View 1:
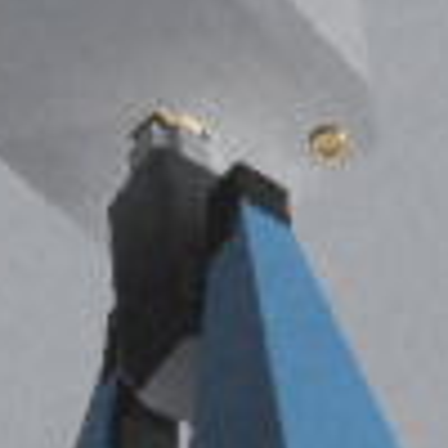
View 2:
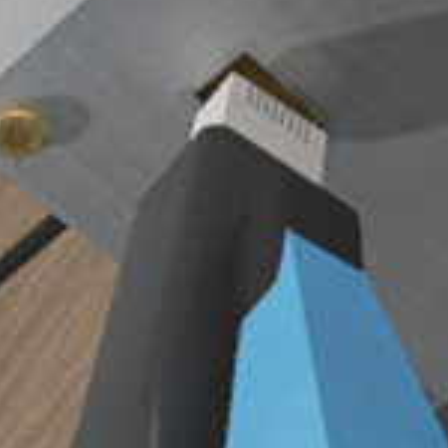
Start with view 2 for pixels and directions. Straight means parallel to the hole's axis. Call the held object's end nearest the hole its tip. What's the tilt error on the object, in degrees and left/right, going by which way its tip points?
9° right
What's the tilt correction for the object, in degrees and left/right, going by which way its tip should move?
9° left
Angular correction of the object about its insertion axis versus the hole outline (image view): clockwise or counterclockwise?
clockwise
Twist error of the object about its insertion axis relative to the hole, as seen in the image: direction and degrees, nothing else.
counterclockwise 12°
